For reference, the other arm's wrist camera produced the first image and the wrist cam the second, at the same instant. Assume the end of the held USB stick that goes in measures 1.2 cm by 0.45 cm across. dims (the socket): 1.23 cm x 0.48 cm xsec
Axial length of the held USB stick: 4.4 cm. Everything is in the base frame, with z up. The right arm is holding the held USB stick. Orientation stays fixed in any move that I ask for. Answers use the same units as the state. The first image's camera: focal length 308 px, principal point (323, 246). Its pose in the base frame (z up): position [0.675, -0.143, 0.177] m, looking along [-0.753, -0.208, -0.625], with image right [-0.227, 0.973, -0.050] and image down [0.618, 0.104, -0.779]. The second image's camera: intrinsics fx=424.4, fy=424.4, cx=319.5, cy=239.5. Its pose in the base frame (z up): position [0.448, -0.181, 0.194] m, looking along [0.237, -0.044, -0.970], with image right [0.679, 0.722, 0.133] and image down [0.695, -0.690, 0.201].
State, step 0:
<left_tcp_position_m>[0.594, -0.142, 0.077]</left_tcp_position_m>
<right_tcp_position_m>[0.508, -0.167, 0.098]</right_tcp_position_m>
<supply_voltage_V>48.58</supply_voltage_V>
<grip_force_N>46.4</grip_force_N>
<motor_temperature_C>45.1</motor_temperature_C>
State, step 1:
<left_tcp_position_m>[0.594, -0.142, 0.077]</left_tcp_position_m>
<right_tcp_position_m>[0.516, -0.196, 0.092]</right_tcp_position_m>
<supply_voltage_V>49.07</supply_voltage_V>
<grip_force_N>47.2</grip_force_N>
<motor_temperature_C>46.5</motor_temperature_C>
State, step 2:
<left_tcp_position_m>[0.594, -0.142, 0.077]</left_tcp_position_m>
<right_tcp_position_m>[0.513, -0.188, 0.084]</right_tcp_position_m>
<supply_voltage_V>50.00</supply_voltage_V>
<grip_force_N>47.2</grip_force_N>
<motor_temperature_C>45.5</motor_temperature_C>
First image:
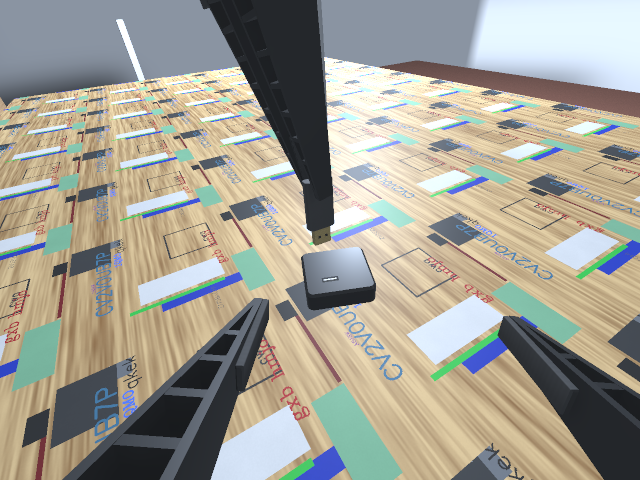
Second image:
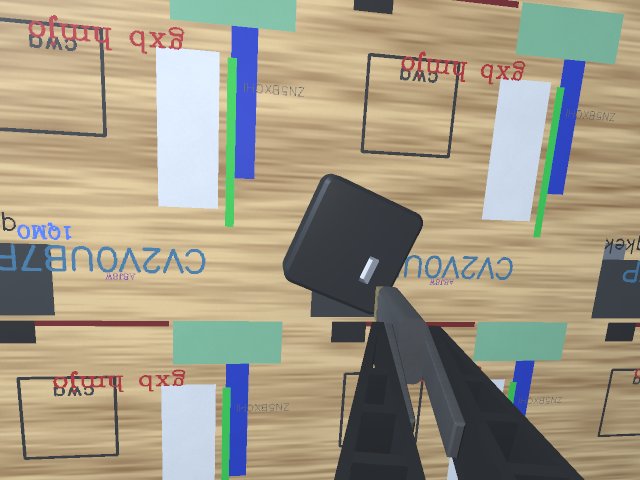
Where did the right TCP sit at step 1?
[0.516, -0.196, 0.092]
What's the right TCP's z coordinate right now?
0.084 m
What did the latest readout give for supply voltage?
50.00 V
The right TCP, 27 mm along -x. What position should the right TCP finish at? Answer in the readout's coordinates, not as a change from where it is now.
[0.486, -0.188, 0.084]
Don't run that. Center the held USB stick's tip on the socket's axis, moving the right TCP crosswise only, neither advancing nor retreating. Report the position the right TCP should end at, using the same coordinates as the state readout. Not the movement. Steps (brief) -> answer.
Now at [0.513, -0.188, 0.084]
Move by [0.001, 0.005, 0.000]
x: 0.513 + 0.001 = 0.514
y: -0.188 + 0.005 = -0.183
z: 0.084 + 0.000 = 0.084
Final answer: [0.514, -0.183, 0.084]
